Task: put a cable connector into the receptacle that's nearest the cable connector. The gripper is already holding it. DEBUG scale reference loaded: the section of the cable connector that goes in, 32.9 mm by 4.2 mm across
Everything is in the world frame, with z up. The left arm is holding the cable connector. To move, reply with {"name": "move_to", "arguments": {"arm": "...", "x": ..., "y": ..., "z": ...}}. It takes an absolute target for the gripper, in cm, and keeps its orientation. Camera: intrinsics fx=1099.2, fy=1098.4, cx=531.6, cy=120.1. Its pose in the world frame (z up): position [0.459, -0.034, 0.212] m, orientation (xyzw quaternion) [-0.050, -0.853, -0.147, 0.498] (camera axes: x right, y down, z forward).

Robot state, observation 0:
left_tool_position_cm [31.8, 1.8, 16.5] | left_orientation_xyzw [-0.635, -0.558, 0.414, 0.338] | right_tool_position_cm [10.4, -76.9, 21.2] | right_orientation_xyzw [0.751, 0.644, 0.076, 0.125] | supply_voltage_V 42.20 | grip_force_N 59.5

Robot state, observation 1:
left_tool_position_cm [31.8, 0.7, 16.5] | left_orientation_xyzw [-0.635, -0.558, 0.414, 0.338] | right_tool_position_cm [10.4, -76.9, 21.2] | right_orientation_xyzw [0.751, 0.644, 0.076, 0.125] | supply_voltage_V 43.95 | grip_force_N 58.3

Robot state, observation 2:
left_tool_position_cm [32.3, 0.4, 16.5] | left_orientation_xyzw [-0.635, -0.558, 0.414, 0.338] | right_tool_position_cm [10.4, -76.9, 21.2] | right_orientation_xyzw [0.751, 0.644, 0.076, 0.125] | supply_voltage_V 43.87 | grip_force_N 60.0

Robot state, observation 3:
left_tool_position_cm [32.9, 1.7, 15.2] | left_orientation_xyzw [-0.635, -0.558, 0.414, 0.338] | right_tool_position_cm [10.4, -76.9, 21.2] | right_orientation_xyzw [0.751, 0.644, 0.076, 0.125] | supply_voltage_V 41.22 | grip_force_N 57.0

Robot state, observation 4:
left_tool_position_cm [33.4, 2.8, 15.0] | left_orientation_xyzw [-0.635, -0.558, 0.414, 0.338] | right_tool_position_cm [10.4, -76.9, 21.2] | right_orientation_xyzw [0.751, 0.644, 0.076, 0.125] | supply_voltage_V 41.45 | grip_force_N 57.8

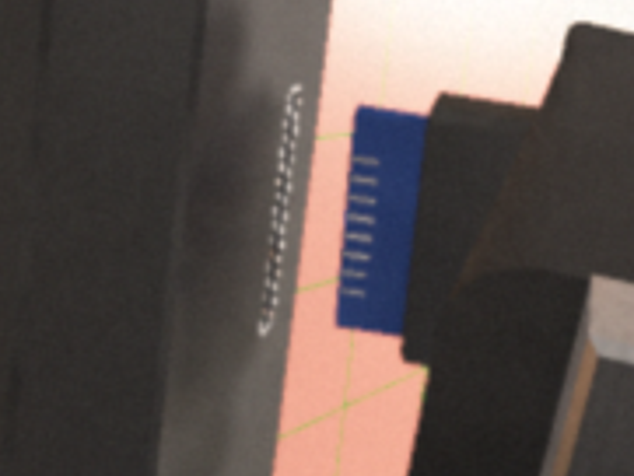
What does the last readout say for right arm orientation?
[0.751, 0.644, 0.076, 0.125]
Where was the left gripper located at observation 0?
[31.8, 1.8, 16.5]
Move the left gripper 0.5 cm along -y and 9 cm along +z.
{"name": "move_to", "arguments": {"arm": "left", "x": 33.4, "y": 2.3, "z": 24.0}}
